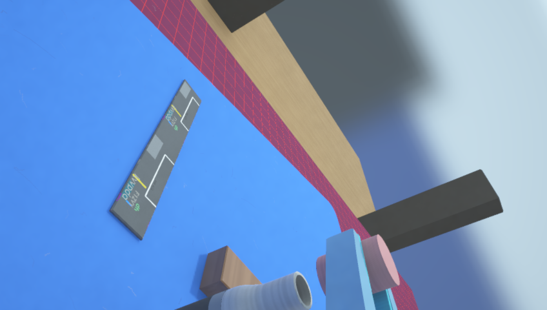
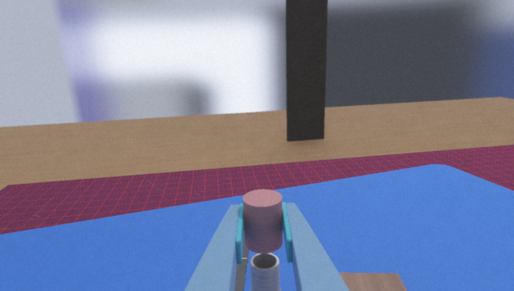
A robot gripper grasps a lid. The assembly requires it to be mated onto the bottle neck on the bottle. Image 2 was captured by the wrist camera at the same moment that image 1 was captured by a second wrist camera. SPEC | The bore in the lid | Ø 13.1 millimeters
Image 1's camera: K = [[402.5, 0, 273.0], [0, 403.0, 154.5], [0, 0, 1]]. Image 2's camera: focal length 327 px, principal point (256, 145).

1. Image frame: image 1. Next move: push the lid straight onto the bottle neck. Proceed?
Yes. It's lined up and straight, so slide it straight on.
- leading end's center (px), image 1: (327, 280)
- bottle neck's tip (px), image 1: (303, 290)
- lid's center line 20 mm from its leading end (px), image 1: (385, 260)
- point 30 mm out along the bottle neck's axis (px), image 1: (389, 259)
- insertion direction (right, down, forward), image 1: [-0.85, 0.42, 0.31]
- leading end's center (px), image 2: (263, 242)
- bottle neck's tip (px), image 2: (264, 260)
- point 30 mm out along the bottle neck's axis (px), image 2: (262, 197)
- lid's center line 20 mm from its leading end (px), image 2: (262, 199)
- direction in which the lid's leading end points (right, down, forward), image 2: [0.03, 0.96, 0.29]
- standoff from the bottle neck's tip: 9 mm
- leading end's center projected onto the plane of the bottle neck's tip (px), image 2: (264, 260)
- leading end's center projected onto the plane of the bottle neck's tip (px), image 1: (303, 289)
